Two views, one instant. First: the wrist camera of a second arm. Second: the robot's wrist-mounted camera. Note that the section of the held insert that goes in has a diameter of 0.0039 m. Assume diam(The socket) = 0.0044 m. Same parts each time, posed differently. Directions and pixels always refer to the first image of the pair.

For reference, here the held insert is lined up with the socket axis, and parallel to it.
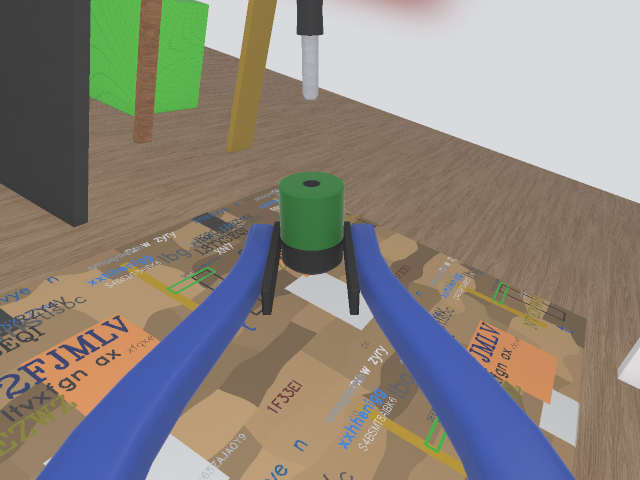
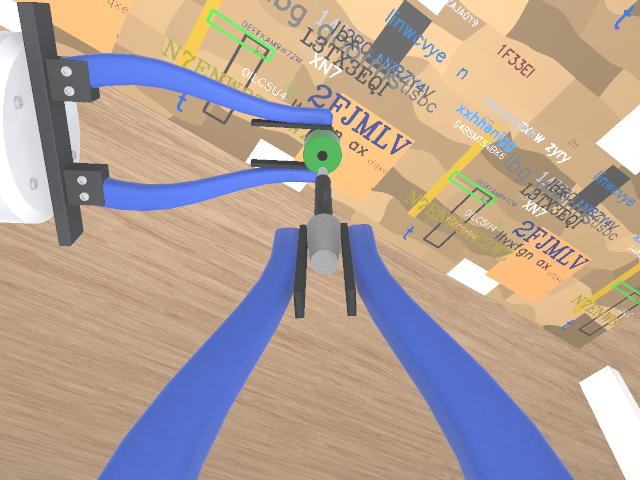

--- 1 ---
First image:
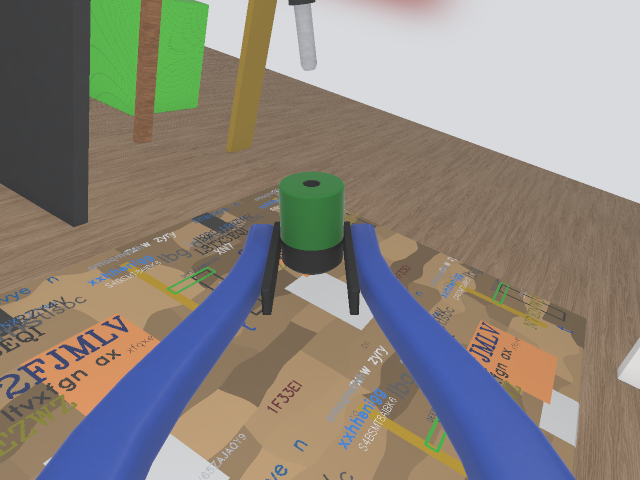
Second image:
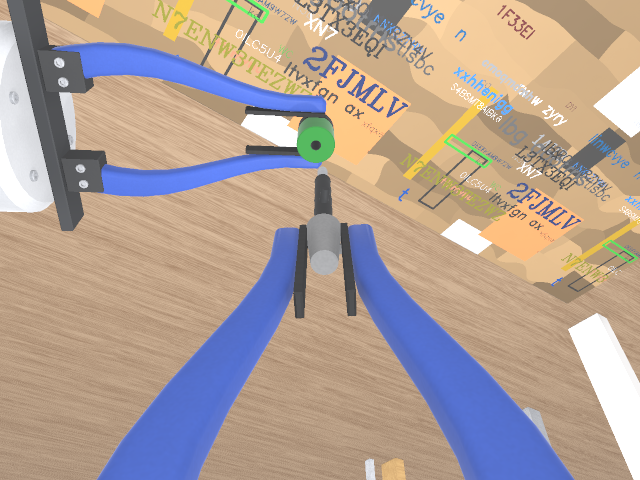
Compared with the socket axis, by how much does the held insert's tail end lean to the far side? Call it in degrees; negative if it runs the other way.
-1
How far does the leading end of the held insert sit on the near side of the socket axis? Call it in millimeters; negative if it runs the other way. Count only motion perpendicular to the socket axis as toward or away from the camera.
-2.7
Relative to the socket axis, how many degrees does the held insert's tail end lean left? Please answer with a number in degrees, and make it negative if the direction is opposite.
6
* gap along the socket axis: 28.2 mm

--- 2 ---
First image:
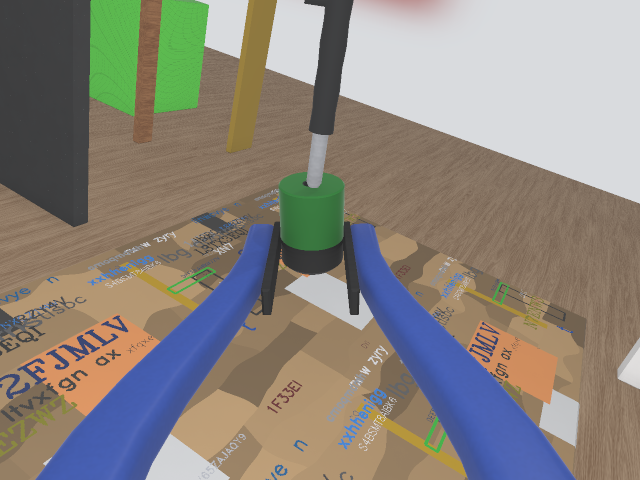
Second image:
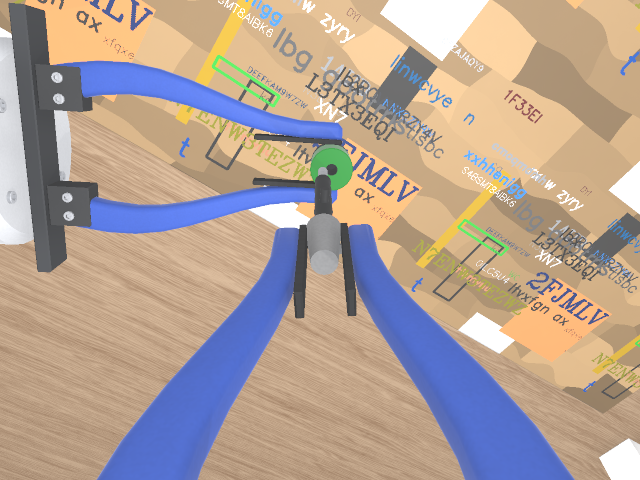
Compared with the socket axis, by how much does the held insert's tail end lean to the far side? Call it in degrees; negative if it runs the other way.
1
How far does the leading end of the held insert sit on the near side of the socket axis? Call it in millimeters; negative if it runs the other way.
3.6
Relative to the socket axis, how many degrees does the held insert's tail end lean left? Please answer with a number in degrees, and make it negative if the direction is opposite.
-8
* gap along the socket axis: 0.8 mm

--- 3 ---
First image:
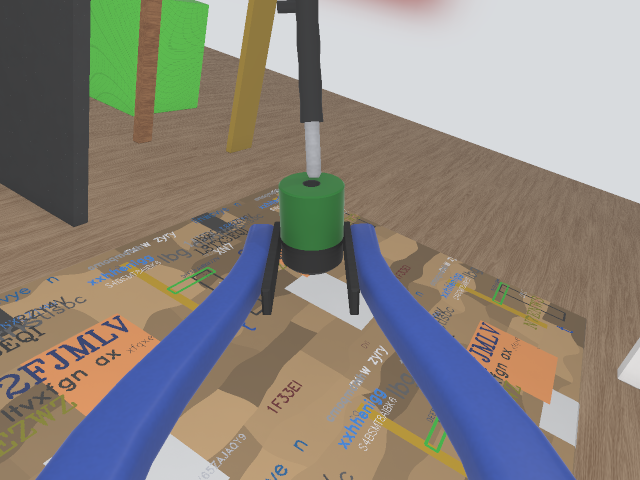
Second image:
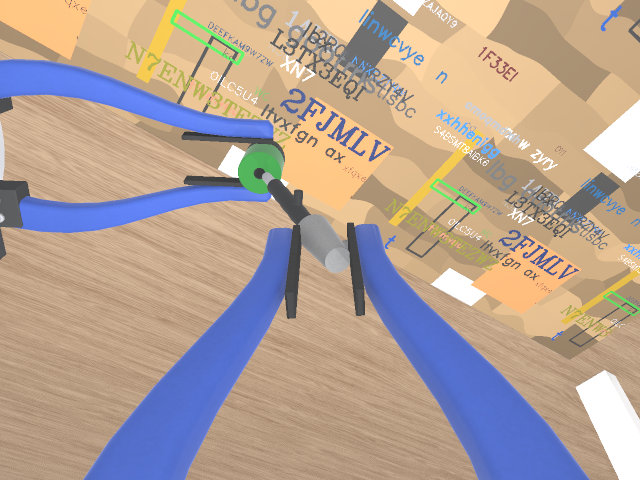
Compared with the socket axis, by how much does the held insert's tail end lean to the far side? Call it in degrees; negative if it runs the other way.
19
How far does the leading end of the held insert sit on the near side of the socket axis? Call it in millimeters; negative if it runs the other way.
-2.7
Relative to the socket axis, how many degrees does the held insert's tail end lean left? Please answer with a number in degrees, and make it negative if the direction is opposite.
2
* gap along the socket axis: 0.6 mm
